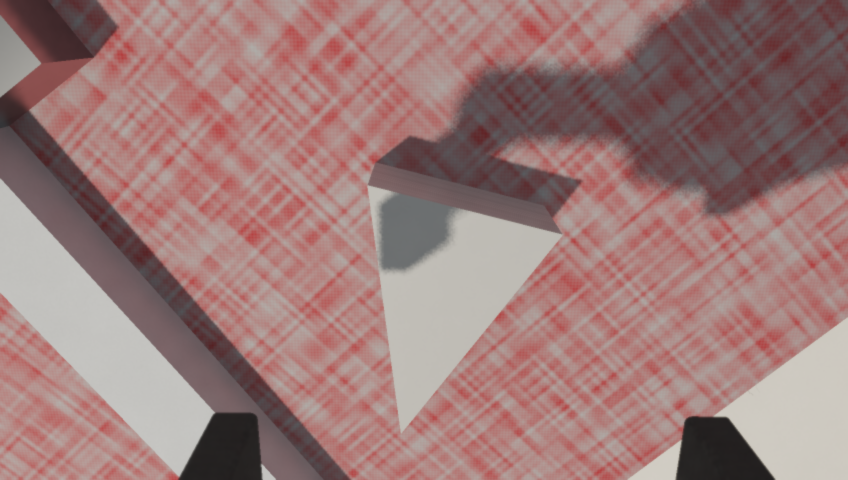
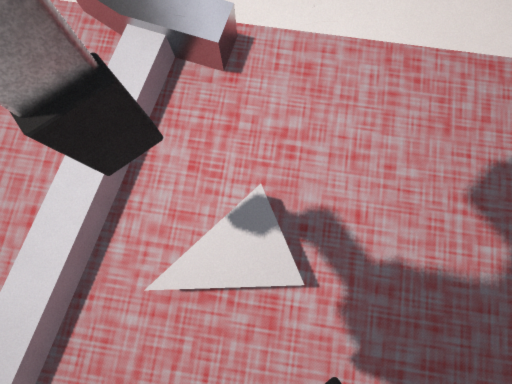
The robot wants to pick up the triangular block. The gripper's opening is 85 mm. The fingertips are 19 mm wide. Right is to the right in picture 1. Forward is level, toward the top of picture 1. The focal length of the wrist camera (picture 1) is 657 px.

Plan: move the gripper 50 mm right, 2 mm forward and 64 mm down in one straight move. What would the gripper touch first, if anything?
Nothing
